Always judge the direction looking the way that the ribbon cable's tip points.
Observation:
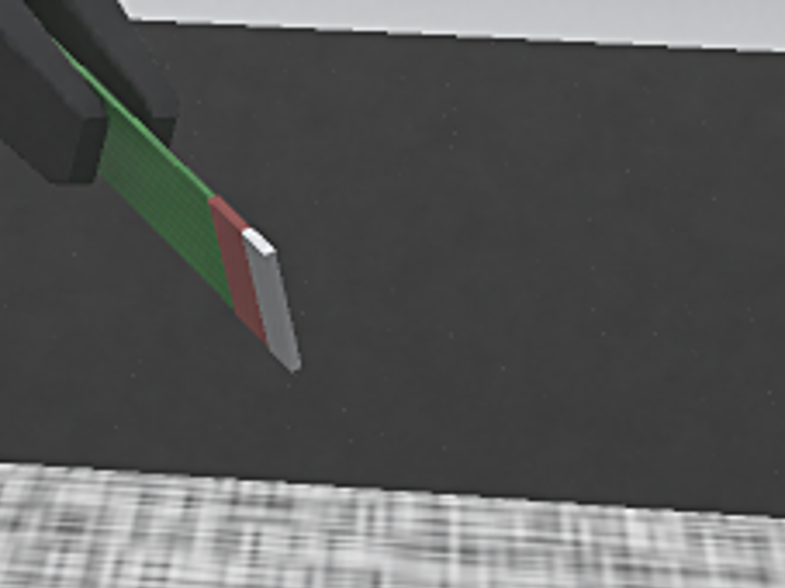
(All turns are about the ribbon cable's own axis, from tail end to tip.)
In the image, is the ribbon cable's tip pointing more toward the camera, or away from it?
toward
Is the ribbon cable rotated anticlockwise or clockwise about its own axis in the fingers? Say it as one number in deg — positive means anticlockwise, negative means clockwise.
-26.3
